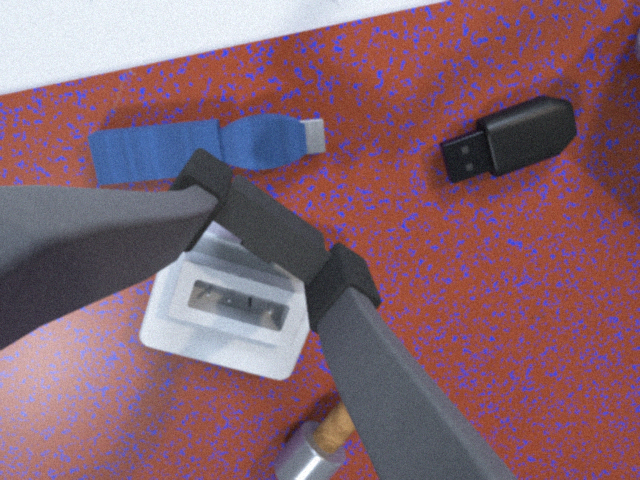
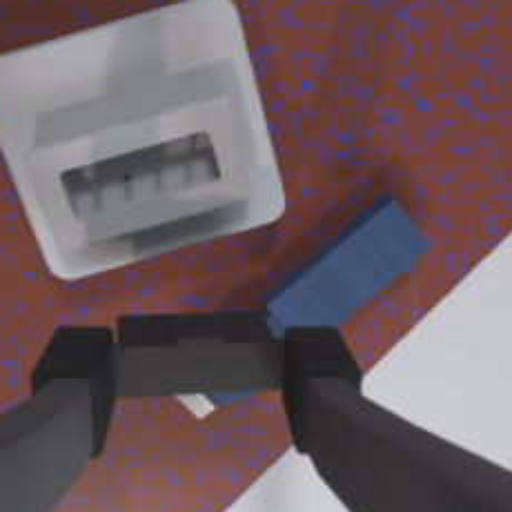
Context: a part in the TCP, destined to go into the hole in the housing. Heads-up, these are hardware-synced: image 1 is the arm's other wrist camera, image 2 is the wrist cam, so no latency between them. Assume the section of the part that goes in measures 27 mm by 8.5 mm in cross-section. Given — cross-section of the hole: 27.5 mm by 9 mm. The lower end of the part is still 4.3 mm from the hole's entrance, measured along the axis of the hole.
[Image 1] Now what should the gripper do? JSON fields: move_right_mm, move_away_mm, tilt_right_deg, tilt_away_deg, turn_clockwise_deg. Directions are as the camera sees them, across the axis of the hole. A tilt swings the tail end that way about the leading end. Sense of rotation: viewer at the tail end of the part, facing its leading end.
{"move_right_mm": -7.7, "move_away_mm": 28.3, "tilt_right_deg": 4, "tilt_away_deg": 5, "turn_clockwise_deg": -17}
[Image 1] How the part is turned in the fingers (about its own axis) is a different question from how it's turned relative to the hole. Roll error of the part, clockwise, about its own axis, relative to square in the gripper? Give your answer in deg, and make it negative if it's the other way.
0
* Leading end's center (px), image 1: (272, 217)
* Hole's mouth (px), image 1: (239, 306)
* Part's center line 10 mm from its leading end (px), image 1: (270, 227)
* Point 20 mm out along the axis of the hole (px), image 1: (235, 345)
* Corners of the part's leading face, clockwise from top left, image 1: (238, 172), (324, 234), (305, 259), (219, 199)
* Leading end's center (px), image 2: (190, 334)
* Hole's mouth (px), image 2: (141, 176)
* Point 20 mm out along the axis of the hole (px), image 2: (132, 193)
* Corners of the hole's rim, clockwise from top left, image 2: (57, 172), (208, 129), (222, 180), (76, 222)
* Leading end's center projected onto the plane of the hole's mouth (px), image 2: (190, 326)
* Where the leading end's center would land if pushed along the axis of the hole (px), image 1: (272, 212)
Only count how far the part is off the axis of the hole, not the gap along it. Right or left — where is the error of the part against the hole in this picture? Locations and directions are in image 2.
Right
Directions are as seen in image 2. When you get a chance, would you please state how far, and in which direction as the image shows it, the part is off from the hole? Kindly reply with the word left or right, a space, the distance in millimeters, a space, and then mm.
right 7.7 mm
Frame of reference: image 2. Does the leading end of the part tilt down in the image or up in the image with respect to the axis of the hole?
Up
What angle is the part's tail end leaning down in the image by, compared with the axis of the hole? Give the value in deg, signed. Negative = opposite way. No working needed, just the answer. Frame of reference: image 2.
2
